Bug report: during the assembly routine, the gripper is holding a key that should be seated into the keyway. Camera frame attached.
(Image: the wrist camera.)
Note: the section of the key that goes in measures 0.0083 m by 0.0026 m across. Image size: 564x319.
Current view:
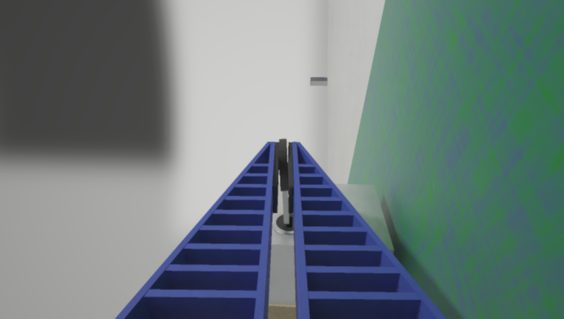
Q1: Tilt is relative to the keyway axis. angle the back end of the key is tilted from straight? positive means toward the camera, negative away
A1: -2°
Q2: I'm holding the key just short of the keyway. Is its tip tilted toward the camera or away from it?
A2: Toward the camera.
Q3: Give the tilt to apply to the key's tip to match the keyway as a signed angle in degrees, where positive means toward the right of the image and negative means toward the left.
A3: -2°
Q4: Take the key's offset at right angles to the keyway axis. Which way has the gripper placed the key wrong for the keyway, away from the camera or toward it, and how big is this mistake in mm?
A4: Toward the camera, 2 mm.
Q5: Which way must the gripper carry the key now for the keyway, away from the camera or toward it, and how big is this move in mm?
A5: Away from the camera, 2 mm.
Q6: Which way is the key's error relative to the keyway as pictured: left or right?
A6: Left
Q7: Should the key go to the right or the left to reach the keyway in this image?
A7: The right
